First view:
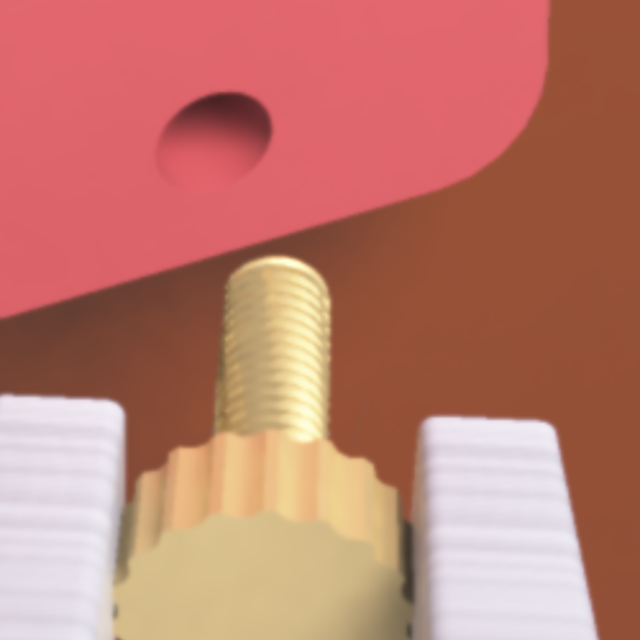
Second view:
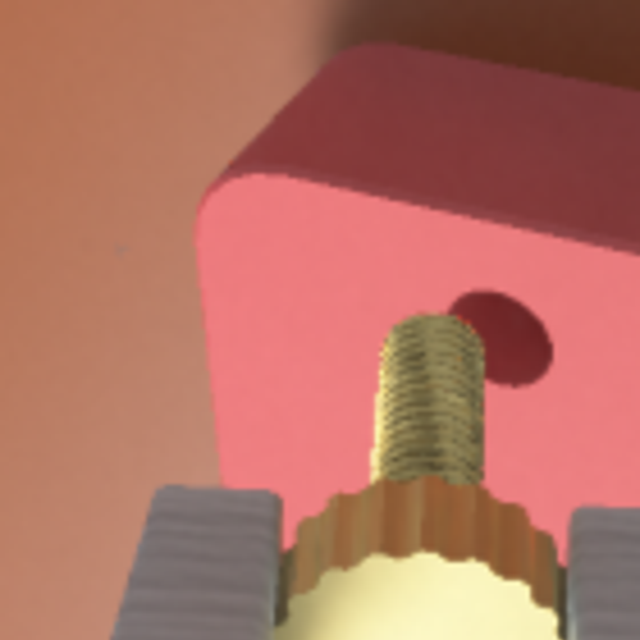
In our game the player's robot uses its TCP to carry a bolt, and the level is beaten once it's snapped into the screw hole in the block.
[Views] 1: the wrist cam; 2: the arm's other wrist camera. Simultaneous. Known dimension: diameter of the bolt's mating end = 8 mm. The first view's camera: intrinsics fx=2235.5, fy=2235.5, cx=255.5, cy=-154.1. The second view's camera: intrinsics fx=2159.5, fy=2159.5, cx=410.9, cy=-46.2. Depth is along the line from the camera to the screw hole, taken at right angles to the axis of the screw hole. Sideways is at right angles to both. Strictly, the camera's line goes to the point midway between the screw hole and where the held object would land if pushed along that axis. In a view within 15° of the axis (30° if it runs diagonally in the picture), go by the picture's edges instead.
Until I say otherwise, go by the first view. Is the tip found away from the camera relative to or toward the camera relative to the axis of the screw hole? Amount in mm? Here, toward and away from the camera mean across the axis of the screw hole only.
away, 6.4 mm

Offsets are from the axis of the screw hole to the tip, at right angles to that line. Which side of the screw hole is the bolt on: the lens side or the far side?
the far side

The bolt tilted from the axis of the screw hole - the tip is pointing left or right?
right

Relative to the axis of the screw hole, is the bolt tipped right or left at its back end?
left

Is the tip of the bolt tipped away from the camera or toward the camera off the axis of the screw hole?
away
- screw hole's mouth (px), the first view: (214, 142)
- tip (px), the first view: (276, 295)
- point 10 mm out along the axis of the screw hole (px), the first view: (260, 224)
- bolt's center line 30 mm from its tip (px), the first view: (262, 619)
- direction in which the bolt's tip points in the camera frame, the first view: [0.04, -0.50, 0.86]
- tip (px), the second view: (433, 349)
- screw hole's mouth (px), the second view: (498, 339)
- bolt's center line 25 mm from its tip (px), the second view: (422, 600)
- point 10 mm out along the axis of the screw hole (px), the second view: (448, 413)
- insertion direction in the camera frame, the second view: [0.42, -0.44, 0.80]
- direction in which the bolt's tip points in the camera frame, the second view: [0.04, -0.50, 0.86]
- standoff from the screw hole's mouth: 10.8 mm
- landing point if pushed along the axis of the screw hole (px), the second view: (489, 271)
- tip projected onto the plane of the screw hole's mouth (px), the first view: (227, 205)
